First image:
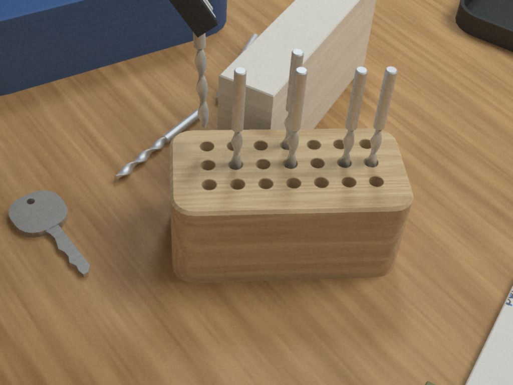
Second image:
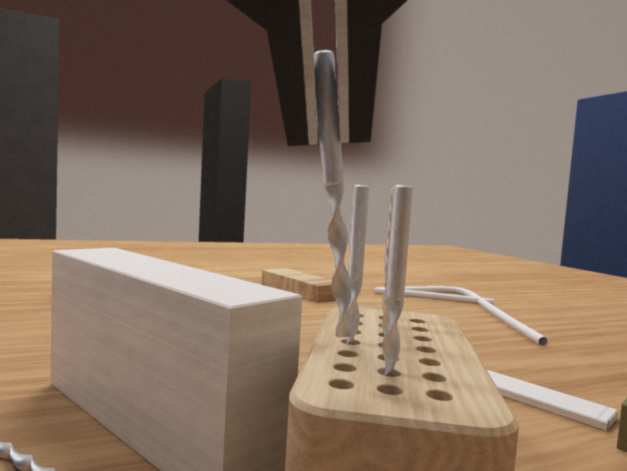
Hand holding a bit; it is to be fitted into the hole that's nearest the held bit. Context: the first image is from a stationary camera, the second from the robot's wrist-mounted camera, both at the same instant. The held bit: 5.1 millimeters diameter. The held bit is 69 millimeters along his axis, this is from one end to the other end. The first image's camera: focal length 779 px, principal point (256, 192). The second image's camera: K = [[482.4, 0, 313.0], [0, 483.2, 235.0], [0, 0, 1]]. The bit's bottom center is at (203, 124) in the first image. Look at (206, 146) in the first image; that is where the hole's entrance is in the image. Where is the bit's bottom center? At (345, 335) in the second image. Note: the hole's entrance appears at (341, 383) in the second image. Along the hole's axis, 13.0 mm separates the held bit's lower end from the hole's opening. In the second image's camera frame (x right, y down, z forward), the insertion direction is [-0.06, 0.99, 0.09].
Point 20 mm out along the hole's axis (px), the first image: (207, 112)
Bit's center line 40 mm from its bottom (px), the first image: (199, 43)
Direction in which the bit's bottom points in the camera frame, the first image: [0.00, 0.79, 0.61]
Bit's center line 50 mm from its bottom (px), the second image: (329, 134)
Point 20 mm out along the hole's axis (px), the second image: (346, 307)
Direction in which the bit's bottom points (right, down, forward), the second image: [0.08, 0.99, 0.11]
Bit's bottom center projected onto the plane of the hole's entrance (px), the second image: (342, 386)
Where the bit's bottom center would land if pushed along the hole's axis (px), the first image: (203, 146)

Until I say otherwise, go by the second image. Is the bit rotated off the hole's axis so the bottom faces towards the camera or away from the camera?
Away

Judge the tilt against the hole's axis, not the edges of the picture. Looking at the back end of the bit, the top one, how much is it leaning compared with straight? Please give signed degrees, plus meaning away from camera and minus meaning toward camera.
-2°

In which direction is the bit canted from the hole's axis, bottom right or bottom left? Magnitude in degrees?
Right, 8°
